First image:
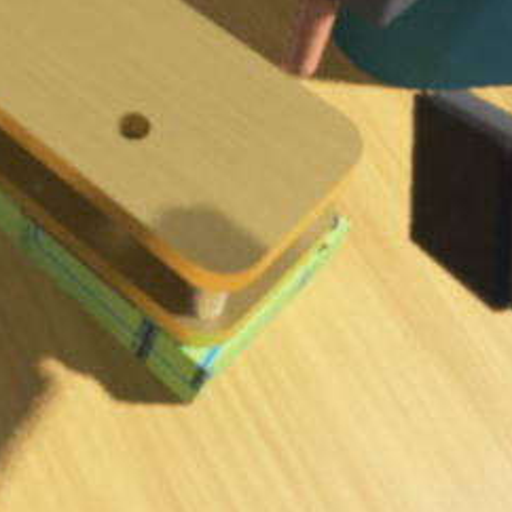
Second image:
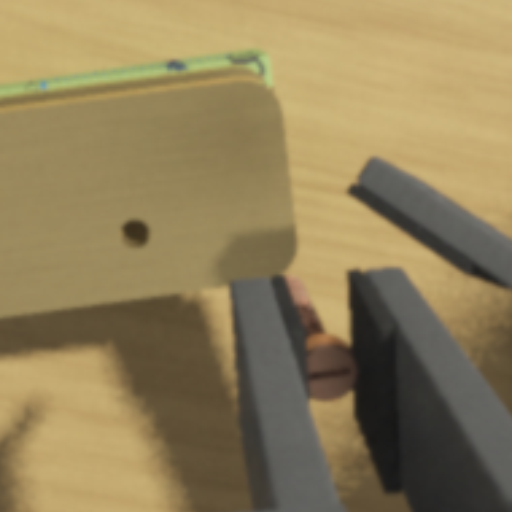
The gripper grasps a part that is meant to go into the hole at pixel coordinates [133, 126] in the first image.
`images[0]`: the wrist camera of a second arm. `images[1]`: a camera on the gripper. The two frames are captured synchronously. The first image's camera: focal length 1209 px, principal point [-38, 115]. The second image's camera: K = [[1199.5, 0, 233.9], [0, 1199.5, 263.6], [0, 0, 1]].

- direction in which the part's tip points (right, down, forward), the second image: [-0.10, -0.30, 0.95]
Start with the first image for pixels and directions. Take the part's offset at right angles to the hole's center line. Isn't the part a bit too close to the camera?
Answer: Yes
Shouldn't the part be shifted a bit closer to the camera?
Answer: No
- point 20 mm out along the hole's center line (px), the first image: [144, 45]
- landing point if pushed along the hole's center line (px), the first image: [248, 225]
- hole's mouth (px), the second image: [135, 233]
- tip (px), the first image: [298, 63]
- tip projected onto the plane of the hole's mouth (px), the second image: [267, 224]
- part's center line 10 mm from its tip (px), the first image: [315, 13]
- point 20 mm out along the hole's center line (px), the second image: [132, 264]
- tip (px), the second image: [289, 287]
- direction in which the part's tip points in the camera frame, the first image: [0.05, 0.52, 0.85]
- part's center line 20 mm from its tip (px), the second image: [312, 338]
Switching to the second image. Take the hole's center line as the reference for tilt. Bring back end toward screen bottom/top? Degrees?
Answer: Toward screen top, 2°
